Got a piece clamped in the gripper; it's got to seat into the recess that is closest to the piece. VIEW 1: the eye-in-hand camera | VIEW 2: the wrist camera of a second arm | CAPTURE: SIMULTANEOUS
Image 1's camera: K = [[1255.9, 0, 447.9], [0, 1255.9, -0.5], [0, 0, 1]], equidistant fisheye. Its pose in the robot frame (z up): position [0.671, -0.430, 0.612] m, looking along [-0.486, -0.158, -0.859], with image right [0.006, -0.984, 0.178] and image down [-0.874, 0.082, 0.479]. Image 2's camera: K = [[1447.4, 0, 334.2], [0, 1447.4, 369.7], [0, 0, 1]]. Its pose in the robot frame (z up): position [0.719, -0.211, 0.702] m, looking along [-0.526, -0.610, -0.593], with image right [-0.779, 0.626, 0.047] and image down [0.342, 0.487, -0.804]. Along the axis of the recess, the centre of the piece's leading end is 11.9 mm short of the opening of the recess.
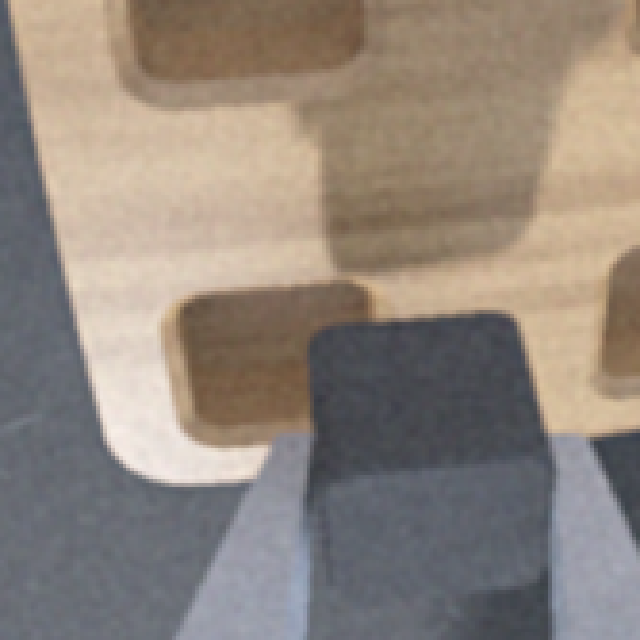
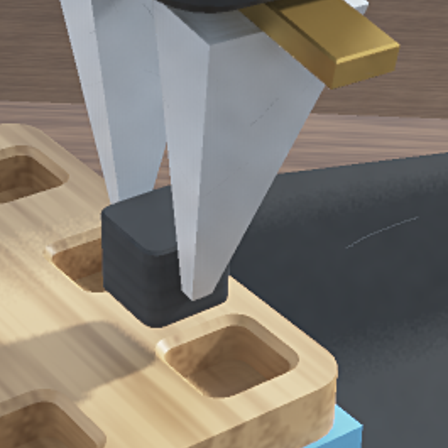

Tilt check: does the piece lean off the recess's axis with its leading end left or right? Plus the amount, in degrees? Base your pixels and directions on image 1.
3° right
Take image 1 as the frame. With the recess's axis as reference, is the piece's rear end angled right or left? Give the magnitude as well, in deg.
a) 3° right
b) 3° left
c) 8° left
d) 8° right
b
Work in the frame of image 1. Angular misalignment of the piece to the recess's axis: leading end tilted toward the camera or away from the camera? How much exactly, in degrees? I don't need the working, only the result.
0°
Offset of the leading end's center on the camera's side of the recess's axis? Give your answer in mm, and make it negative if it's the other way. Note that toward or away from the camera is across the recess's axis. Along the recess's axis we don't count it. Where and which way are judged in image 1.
6.3
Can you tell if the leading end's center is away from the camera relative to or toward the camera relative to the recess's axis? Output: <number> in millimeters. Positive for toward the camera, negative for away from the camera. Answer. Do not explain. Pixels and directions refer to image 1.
6.3
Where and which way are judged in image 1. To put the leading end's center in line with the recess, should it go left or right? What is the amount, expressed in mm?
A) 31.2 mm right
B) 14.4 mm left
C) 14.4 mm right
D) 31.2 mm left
B
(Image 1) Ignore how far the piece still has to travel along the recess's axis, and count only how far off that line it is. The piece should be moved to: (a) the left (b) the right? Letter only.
a
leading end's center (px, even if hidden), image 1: (415, 387)
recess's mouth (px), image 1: (282, 369)
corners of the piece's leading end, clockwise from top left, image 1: (310, 325), (515, 307), (509, 440), (324, 457)
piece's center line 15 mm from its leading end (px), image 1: (432, 494)
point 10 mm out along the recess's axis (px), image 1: (289, 432)
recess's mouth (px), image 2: (227, 354)
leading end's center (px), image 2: (165, 292)
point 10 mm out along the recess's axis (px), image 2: (227, 318)
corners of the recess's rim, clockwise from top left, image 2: (156, 347), (238, 314), (297, 361), (214, 397)
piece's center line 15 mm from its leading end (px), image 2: (165, 237)
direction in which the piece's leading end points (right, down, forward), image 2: [-0.08, 0.78, 0.62]
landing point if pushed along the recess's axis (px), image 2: (166, 335)
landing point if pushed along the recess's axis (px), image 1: (399, 313)
